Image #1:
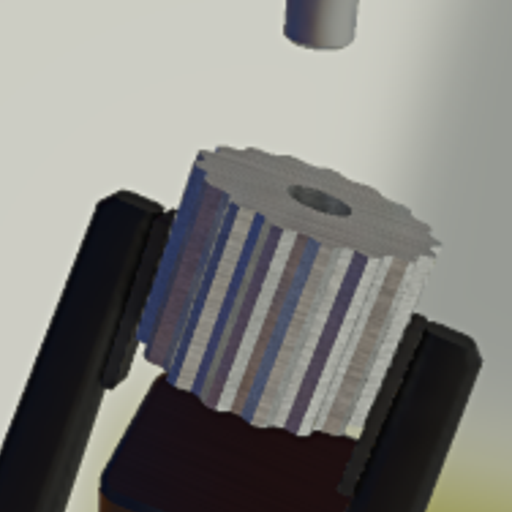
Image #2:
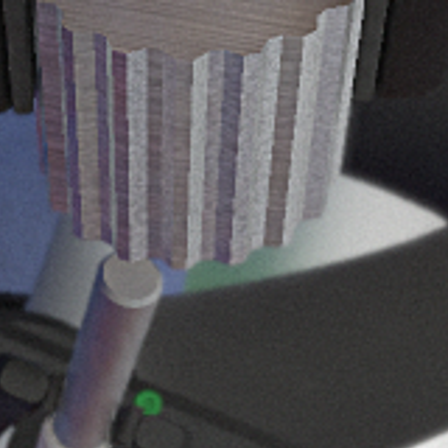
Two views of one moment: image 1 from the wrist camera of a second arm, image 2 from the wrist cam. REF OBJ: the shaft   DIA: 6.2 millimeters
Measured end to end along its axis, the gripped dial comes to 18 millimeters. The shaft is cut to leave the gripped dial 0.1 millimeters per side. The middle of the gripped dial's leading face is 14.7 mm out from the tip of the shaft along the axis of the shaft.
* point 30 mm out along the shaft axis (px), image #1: (286, 340)
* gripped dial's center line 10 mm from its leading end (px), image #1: (282, 296)
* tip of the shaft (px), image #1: (318, 41)
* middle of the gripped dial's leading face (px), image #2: (188, 164)
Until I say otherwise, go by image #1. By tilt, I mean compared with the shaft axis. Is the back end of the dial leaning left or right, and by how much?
Left, 14°
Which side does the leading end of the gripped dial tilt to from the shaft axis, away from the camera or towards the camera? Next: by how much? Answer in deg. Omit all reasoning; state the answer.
7 degrees away
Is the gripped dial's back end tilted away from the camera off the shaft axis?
no
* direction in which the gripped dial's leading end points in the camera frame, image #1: [0.33, -0.86, -0.39]
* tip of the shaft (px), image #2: (131, 275)
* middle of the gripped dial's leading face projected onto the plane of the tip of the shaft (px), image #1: (336, 44)
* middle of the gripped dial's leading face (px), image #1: (319, 200)
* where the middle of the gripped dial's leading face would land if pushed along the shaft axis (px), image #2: (149, 277)
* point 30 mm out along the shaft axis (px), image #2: (219, 10)
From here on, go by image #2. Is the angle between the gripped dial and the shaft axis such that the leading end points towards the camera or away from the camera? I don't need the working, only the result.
towards
